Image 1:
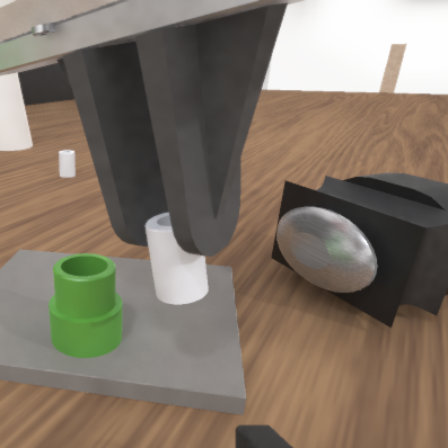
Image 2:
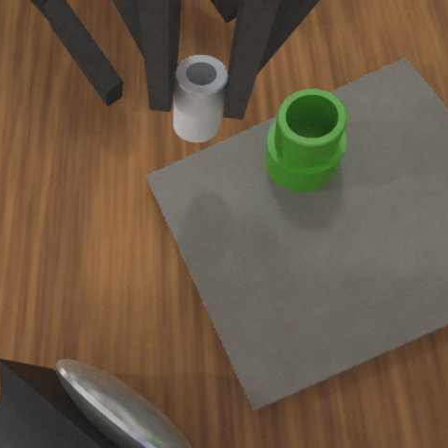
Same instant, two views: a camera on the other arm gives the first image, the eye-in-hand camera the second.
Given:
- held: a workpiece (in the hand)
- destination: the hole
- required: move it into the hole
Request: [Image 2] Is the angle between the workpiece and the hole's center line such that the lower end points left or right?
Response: Left
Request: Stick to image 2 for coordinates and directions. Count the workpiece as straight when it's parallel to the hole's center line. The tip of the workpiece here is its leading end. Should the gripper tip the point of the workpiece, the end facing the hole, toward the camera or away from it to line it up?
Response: Away from it
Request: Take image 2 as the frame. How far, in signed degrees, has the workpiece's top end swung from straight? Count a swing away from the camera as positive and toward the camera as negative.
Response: +6.0°
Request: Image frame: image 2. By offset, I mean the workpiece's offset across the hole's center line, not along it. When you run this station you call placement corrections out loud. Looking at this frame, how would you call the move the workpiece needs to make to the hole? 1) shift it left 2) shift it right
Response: 2
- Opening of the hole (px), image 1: (84, 265)
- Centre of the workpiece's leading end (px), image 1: (181, 290)
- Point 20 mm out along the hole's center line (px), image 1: (82, 196)
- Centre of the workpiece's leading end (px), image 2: (196, 123)
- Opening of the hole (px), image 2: (311, 116)
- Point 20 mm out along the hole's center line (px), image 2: (323, 65)
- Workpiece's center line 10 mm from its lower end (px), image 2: (198, 98)
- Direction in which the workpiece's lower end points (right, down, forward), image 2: [0.01, 0.43, 0.90]
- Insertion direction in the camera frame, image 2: [0.17, 0.35, 0.92]
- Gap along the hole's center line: 1.2 mm
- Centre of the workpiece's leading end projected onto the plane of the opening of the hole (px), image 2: (196, 125)
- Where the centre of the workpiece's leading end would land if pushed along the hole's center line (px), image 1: (181, 295)
